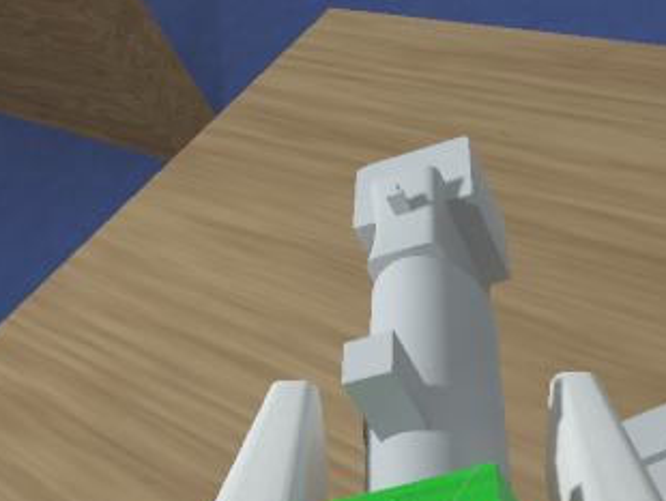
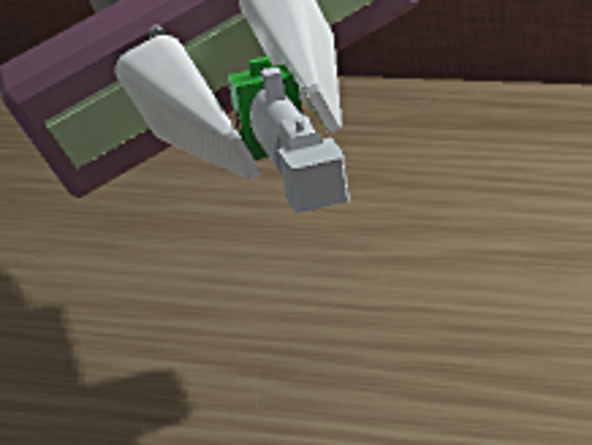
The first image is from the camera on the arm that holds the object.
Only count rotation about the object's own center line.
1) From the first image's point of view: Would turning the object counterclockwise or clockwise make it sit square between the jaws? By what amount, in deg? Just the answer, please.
19 deg clockwise
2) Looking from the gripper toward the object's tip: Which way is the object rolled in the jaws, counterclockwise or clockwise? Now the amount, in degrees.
19 deg counterclockwise
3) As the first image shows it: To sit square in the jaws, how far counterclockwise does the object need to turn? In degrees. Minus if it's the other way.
-19
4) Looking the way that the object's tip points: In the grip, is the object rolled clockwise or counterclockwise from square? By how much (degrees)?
19 deg counterclockwise
